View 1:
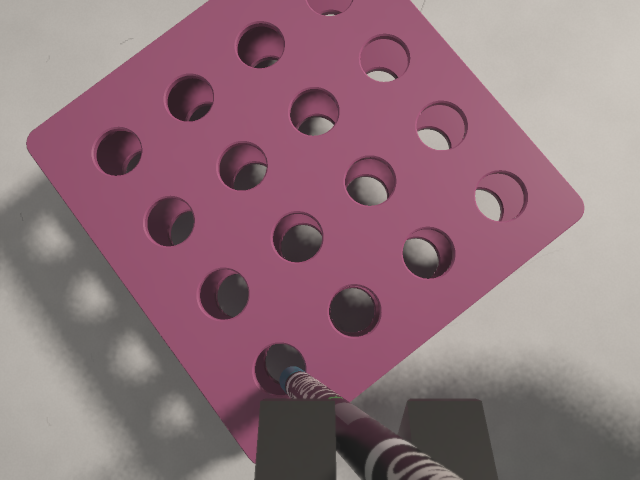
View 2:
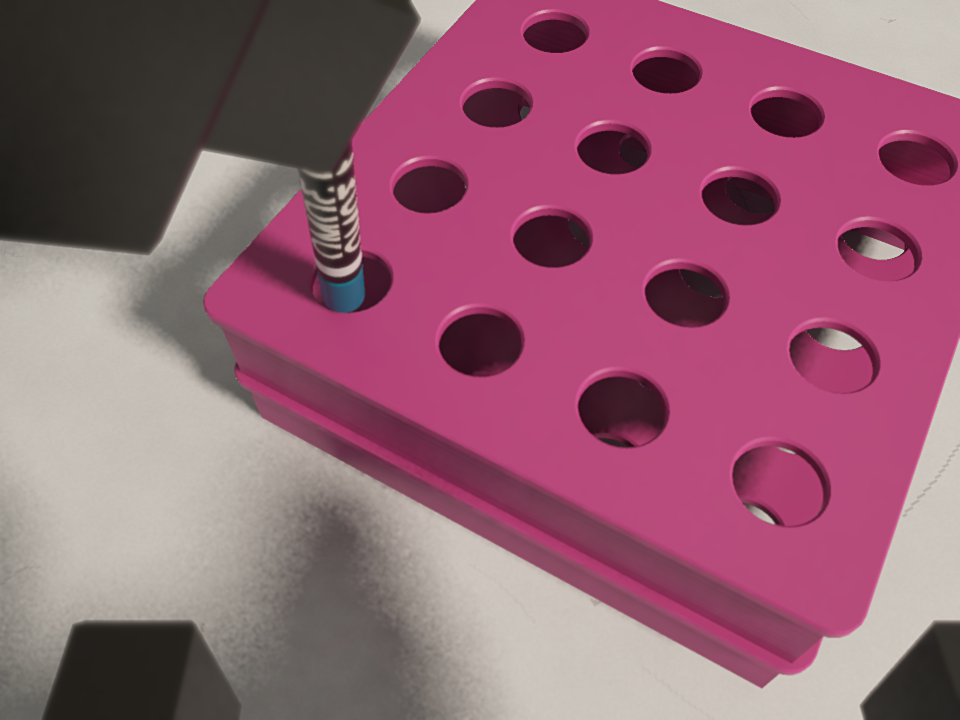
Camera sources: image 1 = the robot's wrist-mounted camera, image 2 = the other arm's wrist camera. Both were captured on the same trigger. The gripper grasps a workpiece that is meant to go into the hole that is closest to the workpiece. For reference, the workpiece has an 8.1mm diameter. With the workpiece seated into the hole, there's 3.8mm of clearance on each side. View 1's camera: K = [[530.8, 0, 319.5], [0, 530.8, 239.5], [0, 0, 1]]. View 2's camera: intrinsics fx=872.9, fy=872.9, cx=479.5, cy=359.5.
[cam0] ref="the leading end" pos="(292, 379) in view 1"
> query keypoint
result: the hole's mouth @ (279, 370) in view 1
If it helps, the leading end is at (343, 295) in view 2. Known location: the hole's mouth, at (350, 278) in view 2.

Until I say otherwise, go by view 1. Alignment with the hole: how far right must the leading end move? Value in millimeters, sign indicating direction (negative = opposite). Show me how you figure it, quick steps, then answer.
Leading end at (292, 379), hole at (279, 370)
Gap along the axis ≈ 0.9 mm
Pushed straight in, it lands at (292, 379)
Its miss has a component of 13.3 px right
Scale that way ≈ 3.26 px/mm
Offset = 13.3 / 3.26 = 4.1 mm
Answer: -4.1
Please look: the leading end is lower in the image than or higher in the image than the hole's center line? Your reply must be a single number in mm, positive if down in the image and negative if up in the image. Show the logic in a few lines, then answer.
Leading end at (292, 379), hole at (279, 370)
Gap along the axis ≈ 0.9 mm
Pushed straight in, it lands at (292, 379)
Its miss has a component of 8.9 px down in the image
Scale that way ≈ 3.35 px/mm
Offset = 8.9 / 3.35 = 2.7 mm
Answer: 2.7
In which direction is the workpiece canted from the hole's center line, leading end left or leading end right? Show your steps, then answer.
Leading end at (292, 379)
50 mm back along its center line: (326, 410)
If it were straight, that would be at (271, 413)
The difference has a component of 54.8 px right
At about 4.73 px/mm, that's 54.8 / 4.73 = 11.6 mm
Its rear end leans asin(11.6 / 50) = 13° that way, so its leading end points left
Answer: left
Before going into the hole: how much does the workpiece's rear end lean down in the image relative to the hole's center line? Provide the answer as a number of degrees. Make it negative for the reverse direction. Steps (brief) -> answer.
Leading end at (292, 379)
50 mm back along its center line: (326, 410)
If it were straight, that would be at (271, 413)
The difference has a component of 1.9 px up in the image
At about 4.89 px/mm, that's 1.9 / 4.89 = 0.4 mm
Its rear end leans asin(0.4 / 50) = 0° that way
Answer: 0
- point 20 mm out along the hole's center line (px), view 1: (271, 379)
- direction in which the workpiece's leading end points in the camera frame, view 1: [-0.20, 0.12, 0.97]
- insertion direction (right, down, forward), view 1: [0.03, 0.12, 0.99]
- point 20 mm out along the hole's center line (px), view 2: (336, 208)
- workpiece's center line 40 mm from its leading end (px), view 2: (328, 184)
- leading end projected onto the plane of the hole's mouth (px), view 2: (344, 298)
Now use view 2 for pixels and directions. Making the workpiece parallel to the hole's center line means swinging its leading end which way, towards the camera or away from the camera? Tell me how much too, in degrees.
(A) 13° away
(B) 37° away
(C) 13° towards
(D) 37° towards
C
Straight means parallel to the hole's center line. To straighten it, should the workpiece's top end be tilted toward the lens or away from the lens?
Away from the lens, 13 degrees.
